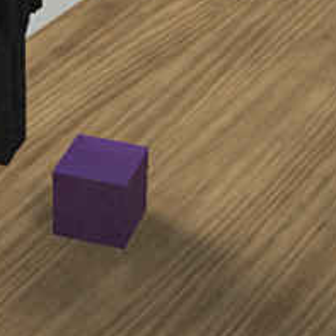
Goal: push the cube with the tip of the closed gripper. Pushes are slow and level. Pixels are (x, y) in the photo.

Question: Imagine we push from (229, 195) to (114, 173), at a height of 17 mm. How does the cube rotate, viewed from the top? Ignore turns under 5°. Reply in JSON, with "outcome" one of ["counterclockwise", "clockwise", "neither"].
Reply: {"outcome": "counterclockwise"}
